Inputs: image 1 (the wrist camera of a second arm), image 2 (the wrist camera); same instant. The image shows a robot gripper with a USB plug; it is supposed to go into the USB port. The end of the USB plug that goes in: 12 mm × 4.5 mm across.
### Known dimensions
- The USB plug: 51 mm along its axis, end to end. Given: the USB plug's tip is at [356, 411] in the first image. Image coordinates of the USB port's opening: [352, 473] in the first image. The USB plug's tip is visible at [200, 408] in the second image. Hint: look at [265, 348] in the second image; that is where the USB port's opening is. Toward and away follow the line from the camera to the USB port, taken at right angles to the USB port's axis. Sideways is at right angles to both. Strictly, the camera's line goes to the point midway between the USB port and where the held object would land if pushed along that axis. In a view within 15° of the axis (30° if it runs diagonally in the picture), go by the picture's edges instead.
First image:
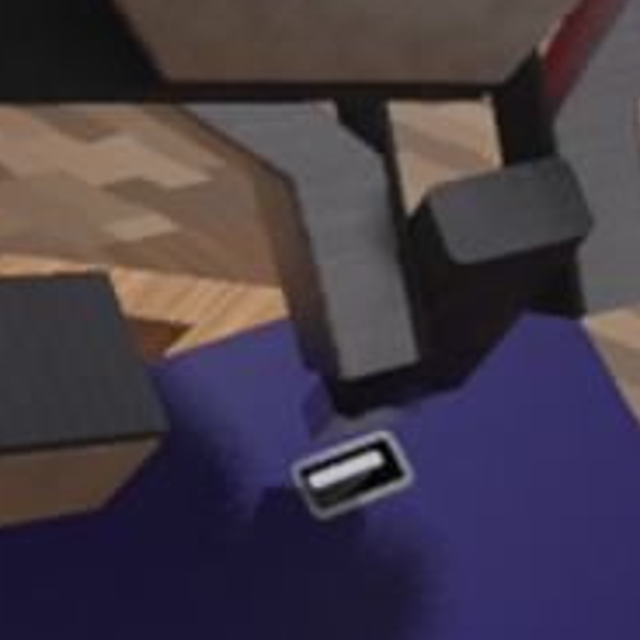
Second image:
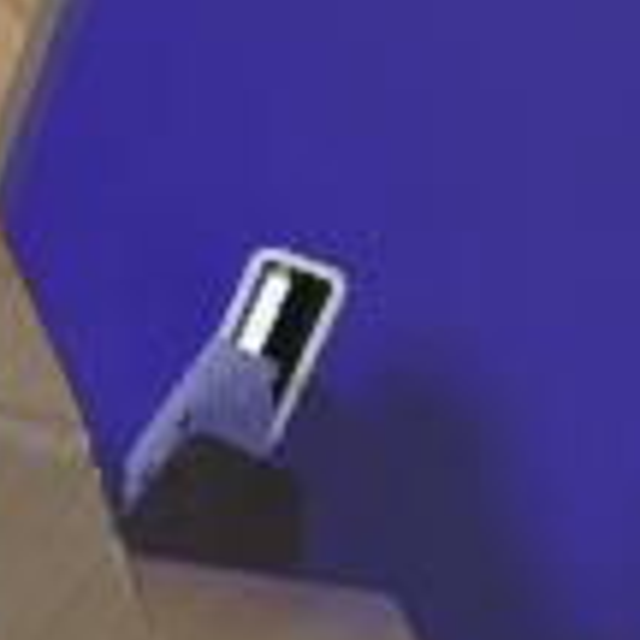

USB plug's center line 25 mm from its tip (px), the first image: [426, 319]
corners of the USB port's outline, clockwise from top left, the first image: [296, 470], [385, 436], [407, 477], [318, 512]
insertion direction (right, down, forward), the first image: [-0.45, 0.55, 0.71]
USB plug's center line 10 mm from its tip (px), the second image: [192, 507]
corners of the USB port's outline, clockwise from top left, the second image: [265, 256], [336, 282], [265, 437], [197, 413]
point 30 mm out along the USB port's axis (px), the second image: [288, 573]
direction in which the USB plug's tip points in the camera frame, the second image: [0.01, -0.69, 0.72]
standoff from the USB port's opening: 9 mm
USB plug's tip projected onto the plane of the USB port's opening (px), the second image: [198, 351]
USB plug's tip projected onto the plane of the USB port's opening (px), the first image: [321, 444]
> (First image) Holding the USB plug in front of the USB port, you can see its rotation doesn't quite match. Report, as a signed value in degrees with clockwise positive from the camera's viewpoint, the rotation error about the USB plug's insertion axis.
+8.3 degrees
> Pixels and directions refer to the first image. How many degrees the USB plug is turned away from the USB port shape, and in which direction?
8.3° clockwise
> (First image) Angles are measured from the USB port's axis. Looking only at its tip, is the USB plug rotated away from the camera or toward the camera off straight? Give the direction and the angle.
Away from the camera, 11.2°
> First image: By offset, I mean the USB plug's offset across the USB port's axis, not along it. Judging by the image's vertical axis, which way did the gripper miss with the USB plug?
Up
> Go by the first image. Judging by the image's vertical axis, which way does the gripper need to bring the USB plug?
Down
